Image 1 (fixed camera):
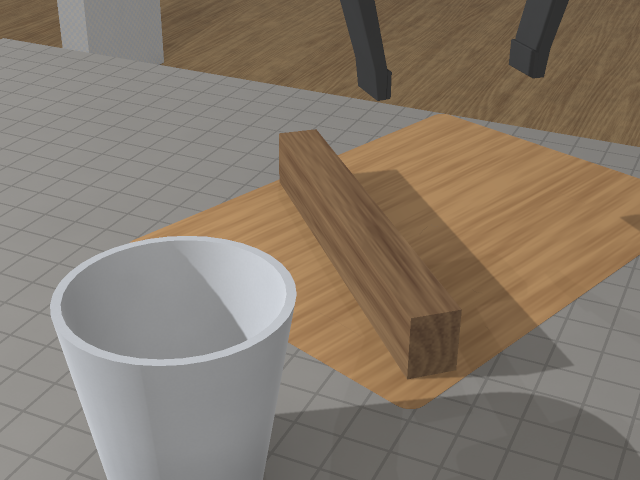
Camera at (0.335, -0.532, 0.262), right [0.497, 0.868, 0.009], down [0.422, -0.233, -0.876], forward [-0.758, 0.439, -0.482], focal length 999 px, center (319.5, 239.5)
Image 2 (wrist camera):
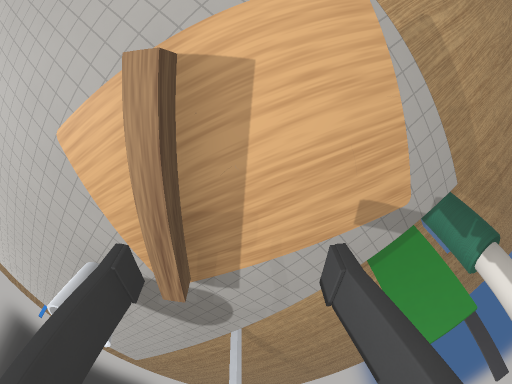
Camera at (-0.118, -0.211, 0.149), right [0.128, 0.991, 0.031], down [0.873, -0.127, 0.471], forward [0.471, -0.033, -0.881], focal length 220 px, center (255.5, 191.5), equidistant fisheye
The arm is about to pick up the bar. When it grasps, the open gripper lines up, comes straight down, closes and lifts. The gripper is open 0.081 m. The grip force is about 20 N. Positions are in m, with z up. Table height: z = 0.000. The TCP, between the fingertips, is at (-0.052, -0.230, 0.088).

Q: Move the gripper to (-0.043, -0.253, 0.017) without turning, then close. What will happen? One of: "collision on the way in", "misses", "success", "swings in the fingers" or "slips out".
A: collision on the way in

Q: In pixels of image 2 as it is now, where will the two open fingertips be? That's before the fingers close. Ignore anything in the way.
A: (154, 204) and (263, 204)

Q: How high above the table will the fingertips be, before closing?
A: 0.017 m

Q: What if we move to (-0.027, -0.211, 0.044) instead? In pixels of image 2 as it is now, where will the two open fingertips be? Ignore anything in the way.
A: (206, 240) and (331, 237)
